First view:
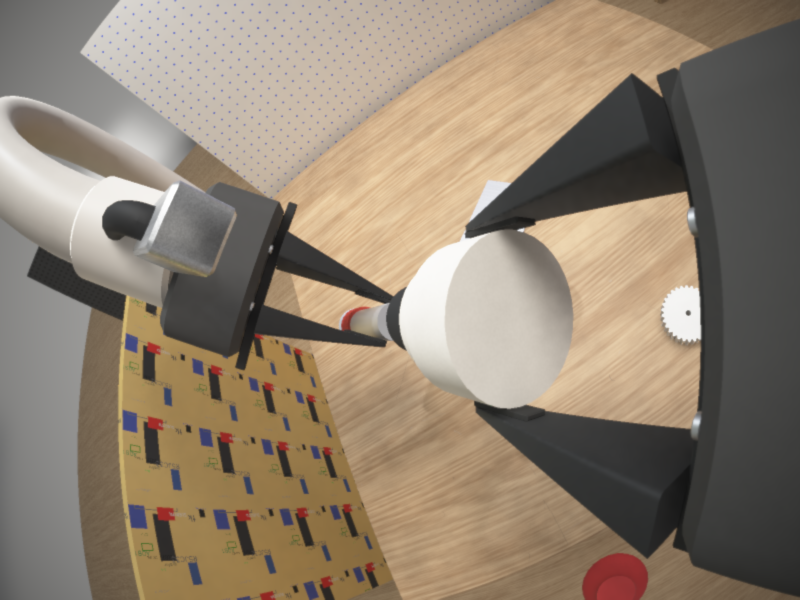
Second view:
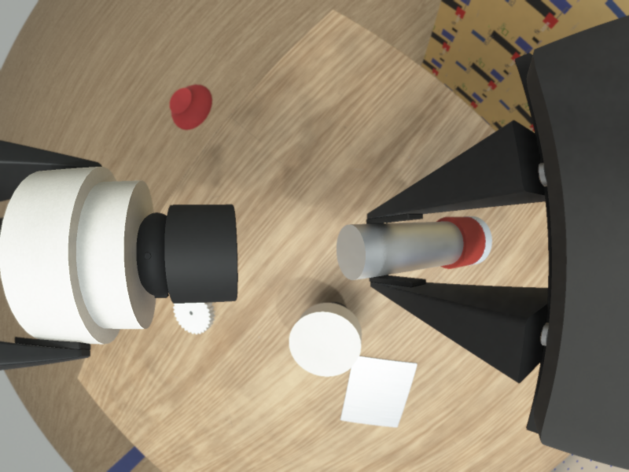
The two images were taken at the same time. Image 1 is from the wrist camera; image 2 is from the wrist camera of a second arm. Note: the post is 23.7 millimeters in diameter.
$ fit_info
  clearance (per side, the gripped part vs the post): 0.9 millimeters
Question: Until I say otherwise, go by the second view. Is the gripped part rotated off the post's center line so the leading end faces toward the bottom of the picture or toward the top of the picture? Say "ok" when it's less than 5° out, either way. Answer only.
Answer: ok
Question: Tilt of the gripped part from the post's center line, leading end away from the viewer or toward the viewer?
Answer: Toward
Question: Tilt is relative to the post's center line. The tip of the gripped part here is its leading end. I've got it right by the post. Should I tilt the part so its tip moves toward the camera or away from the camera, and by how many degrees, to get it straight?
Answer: Tip away from the camera, 4°
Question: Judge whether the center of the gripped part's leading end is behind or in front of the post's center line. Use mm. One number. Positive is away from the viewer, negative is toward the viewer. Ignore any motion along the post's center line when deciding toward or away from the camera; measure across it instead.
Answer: -9
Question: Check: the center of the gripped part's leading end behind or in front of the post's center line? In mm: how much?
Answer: 9 mm in front
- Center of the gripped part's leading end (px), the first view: [416, 318]
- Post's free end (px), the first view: [395, 321]
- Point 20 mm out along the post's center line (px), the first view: [408, 319]
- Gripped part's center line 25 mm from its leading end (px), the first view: [445, 318]
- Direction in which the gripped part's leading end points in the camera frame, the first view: [-0.44, 0.04, 0.90]
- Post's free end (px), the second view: [349, 252]
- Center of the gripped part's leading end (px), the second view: [233, 252]
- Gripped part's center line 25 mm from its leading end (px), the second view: [159, 254]
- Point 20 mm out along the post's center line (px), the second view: [306, 256]
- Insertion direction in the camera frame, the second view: [0.91, -0.05, 0.42]
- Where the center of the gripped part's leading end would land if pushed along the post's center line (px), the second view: [360, 244]
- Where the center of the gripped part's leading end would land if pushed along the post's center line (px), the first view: [381, 323]
